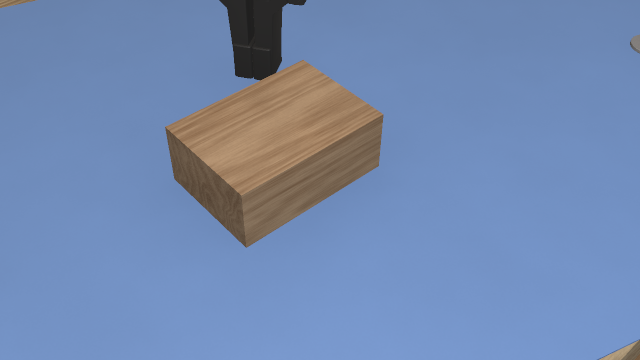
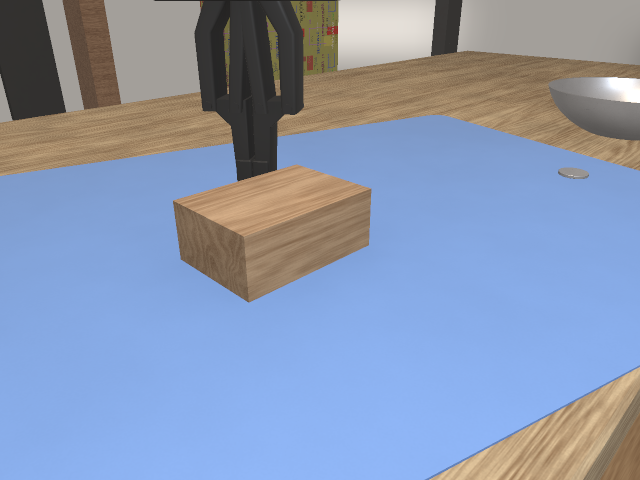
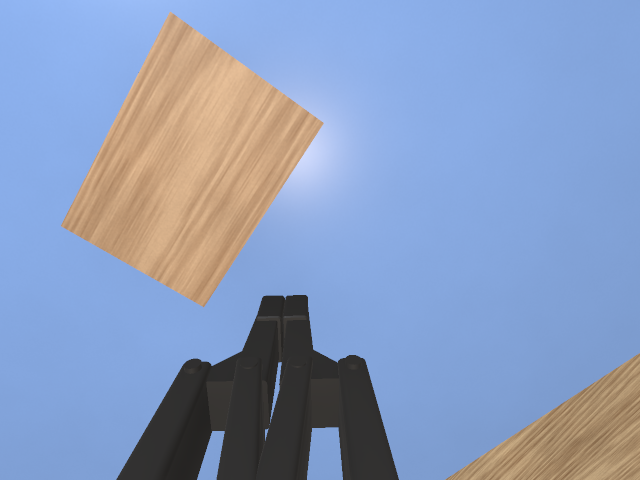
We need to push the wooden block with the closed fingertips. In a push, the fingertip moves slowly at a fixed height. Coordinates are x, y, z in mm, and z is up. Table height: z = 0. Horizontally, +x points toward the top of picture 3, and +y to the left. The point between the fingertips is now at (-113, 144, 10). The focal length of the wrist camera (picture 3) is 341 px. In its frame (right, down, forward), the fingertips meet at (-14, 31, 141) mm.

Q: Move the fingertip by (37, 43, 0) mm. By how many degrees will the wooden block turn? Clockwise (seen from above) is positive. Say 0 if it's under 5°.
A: 39

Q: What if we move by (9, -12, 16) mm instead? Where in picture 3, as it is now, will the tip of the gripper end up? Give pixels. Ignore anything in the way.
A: (314, 315)
